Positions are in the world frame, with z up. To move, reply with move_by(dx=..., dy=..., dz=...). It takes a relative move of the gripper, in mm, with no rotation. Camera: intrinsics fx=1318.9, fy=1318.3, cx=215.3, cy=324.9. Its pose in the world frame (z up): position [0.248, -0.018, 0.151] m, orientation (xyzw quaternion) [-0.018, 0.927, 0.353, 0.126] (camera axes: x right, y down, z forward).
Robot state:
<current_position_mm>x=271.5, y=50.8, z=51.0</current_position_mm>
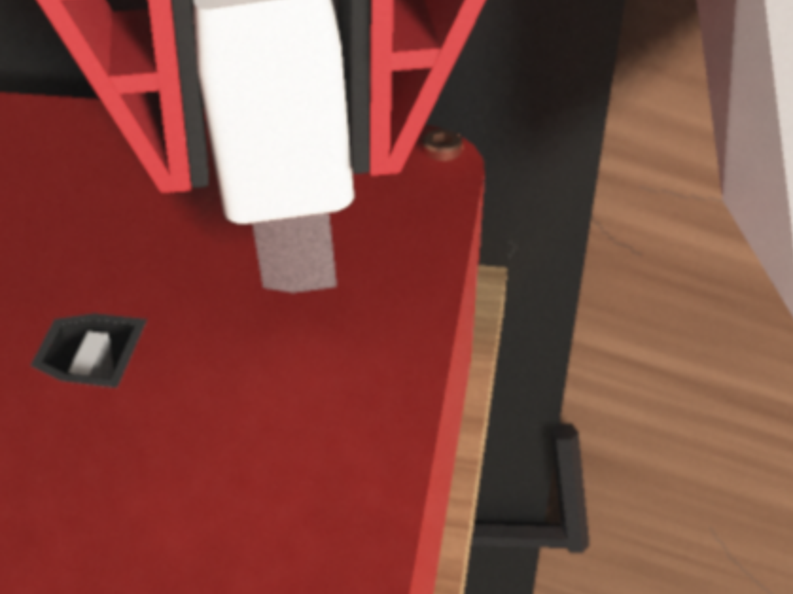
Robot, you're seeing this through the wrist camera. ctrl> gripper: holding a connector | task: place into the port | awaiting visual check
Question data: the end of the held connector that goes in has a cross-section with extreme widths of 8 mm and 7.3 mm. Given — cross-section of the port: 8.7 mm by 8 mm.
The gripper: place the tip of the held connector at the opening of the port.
move_by(dx=20.3, dy=6.2, dz=9.9)
